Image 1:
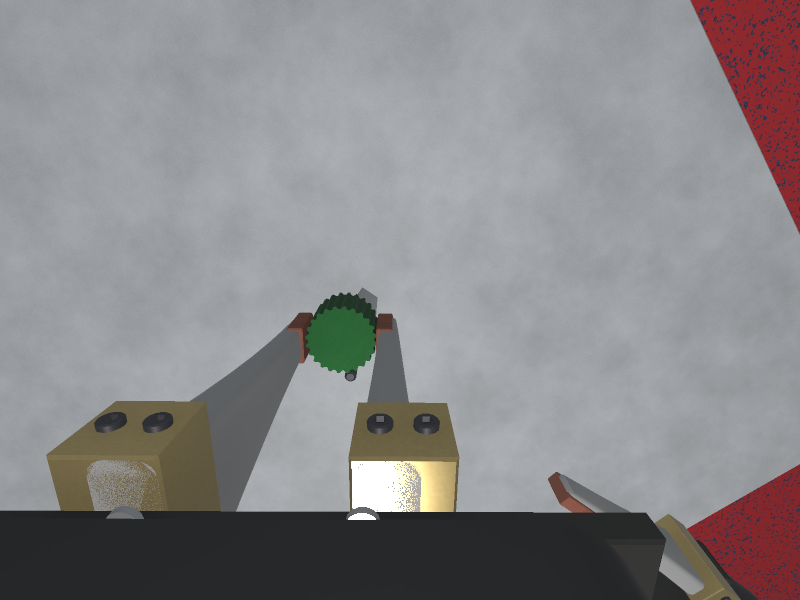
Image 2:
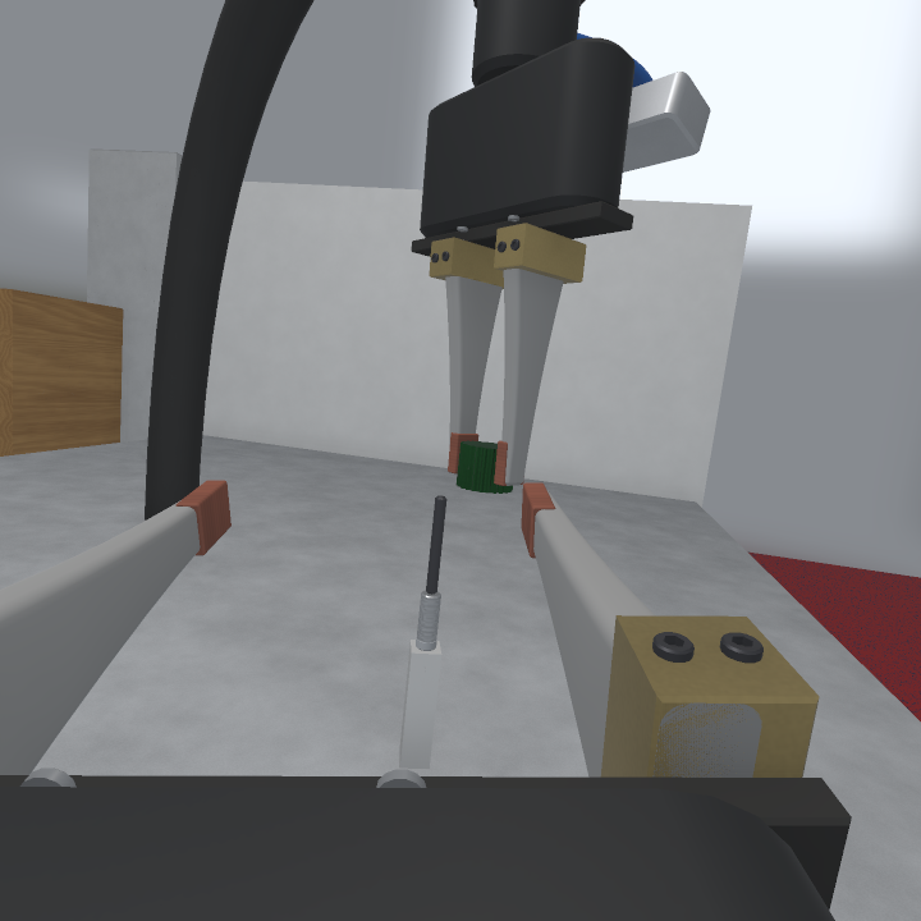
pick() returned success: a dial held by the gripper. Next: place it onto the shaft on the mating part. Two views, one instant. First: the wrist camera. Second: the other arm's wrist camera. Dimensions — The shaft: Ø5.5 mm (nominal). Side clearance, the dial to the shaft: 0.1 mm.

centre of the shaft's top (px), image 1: [350, 377]
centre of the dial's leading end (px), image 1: [346, 322]
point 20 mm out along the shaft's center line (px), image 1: [346, 398]
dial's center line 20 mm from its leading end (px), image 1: [341, 339]
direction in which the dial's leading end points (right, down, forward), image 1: [-0.03, -0.27, 0.96]
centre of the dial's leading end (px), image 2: [484, 487]
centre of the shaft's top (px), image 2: [441, 496]
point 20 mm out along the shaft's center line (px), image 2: [445, 454]
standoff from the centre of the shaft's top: 2.8 mm
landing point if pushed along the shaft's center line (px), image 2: [483, 493]
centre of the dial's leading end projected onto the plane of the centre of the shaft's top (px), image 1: [347, 320]

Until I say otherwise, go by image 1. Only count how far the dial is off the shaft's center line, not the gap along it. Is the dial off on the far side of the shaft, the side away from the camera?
No

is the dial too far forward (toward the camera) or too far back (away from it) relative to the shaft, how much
too far forward, 27.0 mm

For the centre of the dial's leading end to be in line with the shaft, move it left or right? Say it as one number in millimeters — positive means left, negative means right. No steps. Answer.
-7.2

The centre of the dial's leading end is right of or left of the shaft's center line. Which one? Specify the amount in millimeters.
left, 7.2 mm

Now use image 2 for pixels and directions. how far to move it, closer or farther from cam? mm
closer, 19.4 mm

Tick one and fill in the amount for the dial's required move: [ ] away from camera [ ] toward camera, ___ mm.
Toward camera, 19.4 mm
